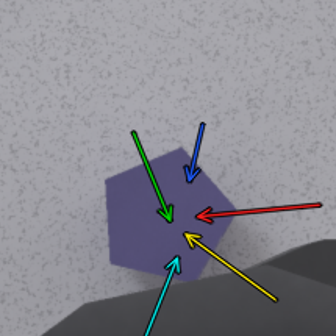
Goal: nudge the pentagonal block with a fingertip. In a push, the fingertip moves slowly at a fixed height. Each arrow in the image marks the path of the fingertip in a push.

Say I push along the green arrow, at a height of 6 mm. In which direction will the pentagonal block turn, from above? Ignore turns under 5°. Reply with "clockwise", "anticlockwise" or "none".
none
